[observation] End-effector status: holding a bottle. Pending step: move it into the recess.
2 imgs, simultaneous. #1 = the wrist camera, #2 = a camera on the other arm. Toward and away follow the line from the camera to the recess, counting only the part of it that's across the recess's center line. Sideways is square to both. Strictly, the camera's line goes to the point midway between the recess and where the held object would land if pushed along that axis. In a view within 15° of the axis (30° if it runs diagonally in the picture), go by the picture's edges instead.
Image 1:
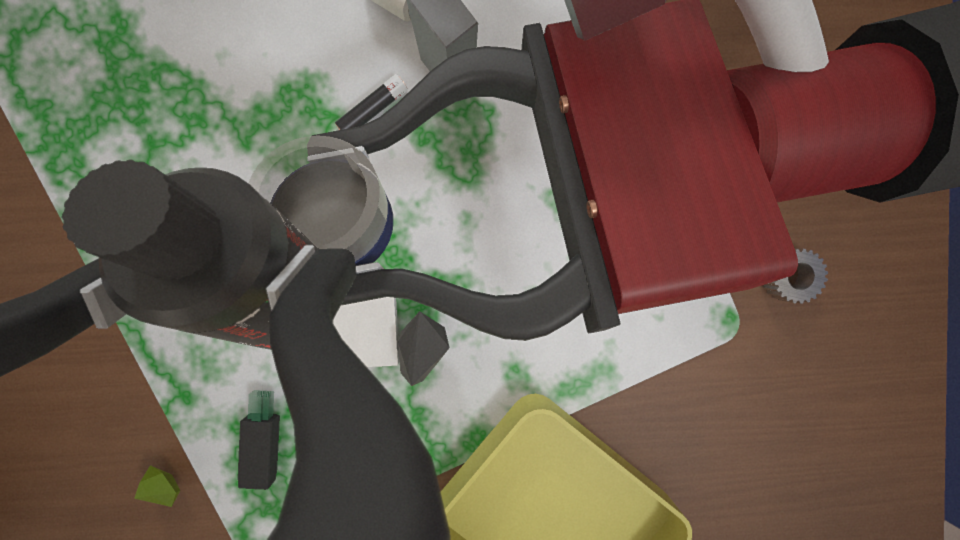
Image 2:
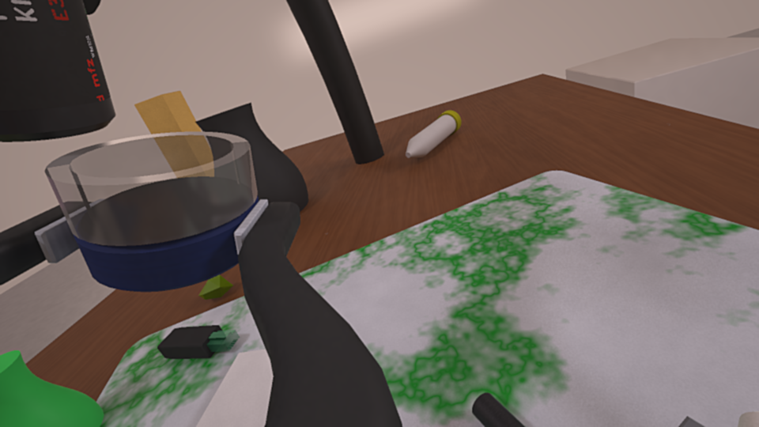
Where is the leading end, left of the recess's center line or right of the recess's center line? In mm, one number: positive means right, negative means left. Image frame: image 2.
-17.8

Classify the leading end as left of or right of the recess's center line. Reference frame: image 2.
left

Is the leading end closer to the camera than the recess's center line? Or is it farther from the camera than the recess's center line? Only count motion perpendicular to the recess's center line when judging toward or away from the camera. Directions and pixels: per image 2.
farther

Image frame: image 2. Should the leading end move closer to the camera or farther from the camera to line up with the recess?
closer

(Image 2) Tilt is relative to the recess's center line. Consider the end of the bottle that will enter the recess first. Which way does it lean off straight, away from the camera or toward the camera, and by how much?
Away from the camera, 2°

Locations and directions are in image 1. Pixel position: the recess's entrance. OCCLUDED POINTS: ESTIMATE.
(312, 195)

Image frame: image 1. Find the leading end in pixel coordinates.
(290, 297)

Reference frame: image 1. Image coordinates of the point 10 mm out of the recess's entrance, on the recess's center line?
(298, 179)

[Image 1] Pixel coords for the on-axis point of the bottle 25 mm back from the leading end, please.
(238, 269)

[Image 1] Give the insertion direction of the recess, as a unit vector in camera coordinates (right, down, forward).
[-0.01, 0.25, 0.97]

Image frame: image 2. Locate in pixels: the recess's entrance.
(159, 152)

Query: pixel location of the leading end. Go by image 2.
(46, 128)

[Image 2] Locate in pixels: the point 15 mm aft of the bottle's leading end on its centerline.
(17, 55)

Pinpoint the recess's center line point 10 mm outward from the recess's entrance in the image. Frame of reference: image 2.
(145, 104)

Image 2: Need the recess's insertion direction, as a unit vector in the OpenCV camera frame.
[-0.01, 0.89, 0.45]

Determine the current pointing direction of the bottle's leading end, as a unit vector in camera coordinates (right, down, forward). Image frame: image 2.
[-0.05, 0.89, 0.45]

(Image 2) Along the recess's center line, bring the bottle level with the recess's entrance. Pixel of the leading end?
(52, 142)

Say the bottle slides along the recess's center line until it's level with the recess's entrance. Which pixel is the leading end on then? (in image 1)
(295, 299)
